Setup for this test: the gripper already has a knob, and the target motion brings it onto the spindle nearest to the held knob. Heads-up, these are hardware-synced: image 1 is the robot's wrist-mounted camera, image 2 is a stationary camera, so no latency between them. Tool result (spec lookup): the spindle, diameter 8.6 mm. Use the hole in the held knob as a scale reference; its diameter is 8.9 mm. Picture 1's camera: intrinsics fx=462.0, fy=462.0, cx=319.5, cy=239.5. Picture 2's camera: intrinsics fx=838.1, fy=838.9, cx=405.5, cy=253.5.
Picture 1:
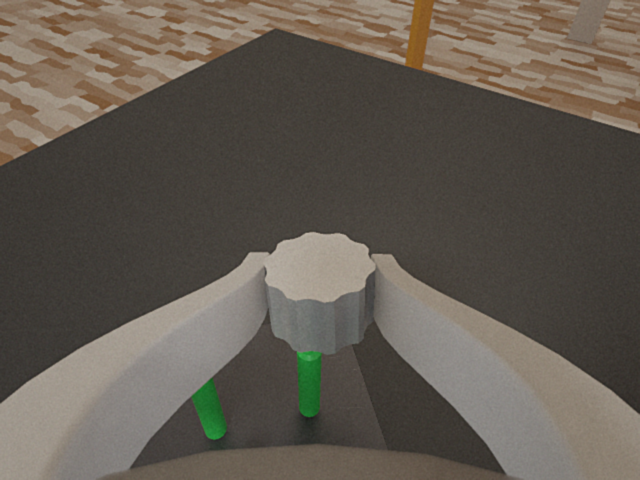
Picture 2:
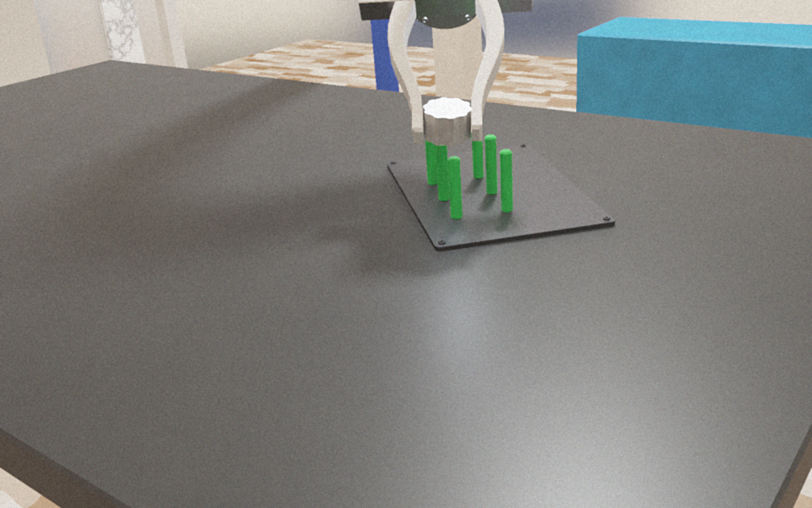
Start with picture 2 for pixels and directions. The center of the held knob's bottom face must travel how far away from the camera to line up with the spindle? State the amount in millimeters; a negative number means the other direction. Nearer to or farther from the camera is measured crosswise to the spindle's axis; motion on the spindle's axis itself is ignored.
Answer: 2
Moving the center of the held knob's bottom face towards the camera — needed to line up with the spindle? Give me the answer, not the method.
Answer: No
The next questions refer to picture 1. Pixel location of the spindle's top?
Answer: (309, 347)
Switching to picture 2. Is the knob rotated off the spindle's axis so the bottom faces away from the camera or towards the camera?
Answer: Away
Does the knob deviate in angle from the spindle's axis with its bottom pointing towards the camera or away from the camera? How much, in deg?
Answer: Away, 10°
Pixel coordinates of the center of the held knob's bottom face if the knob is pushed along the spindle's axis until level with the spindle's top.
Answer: (448, 158)
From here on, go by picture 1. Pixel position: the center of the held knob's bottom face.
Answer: (321, 314)
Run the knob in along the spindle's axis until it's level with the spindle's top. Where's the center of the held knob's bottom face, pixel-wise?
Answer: (320, 343)
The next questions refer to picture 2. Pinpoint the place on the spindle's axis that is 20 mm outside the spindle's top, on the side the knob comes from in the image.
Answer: (452, 130)
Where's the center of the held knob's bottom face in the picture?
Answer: (447, 135)
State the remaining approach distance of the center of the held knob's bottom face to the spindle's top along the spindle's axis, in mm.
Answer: 17 mm
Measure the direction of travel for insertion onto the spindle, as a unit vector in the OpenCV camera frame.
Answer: [0.07, 0.91, 0.42]
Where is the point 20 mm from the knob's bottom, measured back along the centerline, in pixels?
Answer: (447, 108)
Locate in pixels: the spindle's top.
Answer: (453, 157)
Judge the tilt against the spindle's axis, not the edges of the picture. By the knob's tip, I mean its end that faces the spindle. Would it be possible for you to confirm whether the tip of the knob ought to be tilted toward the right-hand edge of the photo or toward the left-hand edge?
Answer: It ought to be tilted toward the right-hand edge.
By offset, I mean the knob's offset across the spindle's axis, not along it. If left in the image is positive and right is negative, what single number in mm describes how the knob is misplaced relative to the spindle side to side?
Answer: +4 mm
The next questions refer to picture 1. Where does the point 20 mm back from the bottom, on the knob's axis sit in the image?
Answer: (318, 265)
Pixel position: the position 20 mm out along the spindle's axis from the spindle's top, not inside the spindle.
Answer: (309, 313)
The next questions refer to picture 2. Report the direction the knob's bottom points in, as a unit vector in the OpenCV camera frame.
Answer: [0.02, 0.82, 0.57]
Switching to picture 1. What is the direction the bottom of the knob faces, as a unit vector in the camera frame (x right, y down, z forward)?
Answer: [0.04, 0.81, 0.58]
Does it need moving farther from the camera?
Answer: No.
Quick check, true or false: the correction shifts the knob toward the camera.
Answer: True
